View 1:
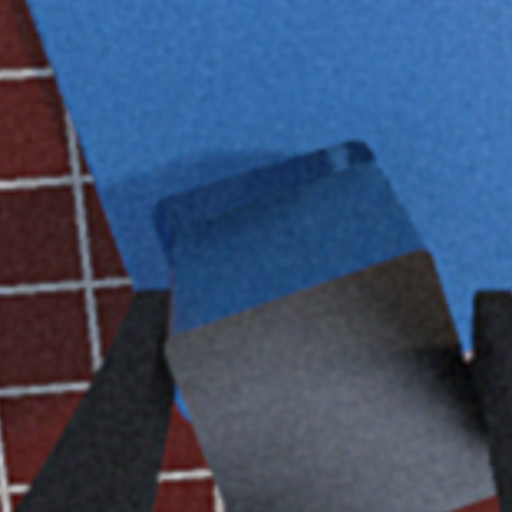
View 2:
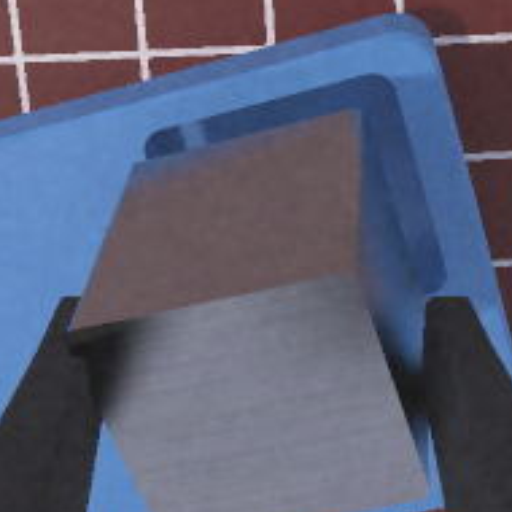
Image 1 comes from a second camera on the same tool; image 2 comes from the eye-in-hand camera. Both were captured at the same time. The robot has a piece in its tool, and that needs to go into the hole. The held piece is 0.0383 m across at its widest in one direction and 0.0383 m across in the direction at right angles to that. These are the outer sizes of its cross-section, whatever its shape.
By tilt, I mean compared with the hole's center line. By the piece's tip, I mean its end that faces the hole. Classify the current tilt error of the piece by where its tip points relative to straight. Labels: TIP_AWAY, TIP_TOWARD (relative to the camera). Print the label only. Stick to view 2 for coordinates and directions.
TIP_TOWARD

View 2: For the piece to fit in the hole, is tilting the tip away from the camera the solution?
Yes

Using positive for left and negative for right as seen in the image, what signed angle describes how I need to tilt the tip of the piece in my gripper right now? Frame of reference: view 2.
3.1°

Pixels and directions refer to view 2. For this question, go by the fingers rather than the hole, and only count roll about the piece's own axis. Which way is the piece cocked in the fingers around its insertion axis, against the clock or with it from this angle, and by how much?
Against the clock, 18.3°

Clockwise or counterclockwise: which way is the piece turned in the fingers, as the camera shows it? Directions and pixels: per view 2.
counterclockwise

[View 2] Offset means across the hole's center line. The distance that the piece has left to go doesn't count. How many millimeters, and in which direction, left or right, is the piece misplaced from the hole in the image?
3 mm, left
